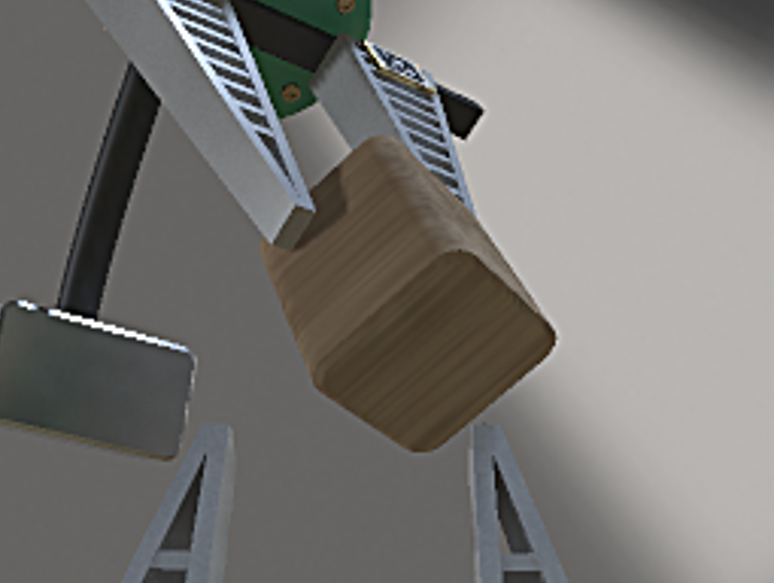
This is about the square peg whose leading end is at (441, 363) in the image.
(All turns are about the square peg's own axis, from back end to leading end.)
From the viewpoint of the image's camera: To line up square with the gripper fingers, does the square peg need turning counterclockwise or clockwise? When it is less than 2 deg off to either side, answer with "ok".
Counterclockwise

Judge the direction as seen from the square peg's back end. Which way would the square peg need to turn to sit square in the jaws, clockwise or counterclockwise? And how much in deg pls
18 deg clockwise
